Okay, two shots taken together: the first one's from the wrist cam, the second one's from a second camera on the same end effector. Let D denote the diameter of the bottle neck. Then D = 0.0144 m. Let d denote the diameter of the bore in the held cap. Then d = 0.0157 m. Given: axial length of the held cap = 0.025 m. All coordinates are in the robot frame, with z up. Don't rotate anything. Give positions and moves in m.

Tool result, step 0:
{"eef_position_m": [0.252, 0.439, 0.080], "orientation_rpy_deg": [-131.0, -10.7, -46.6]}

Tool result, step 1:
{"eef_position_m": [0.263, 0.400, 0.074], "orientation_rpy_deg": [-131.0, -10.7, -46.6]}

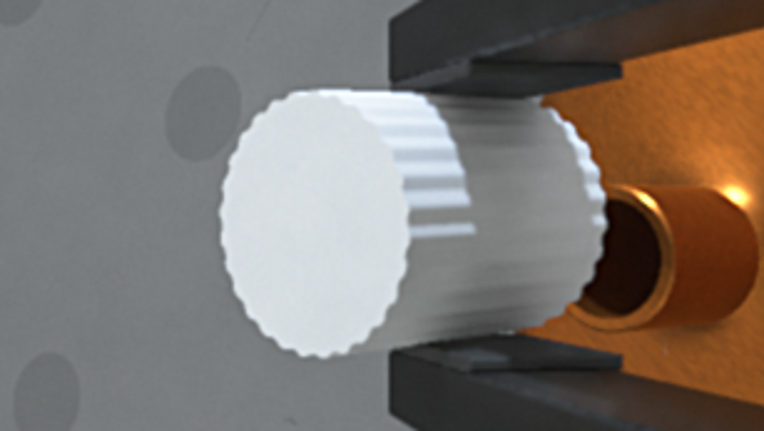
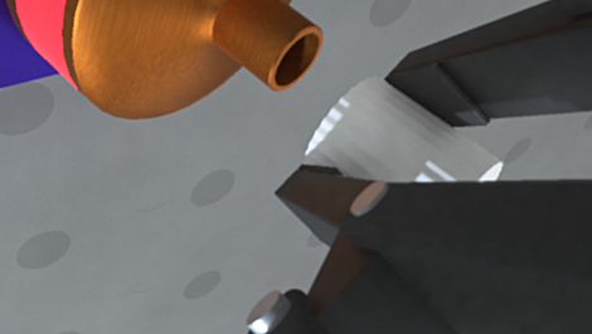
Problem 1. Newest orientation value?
[-131.0, -10.7, -46.6]

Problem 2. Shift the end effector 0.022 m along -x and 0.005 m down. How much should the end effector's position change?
[-0.022, 0.000, -0.005]
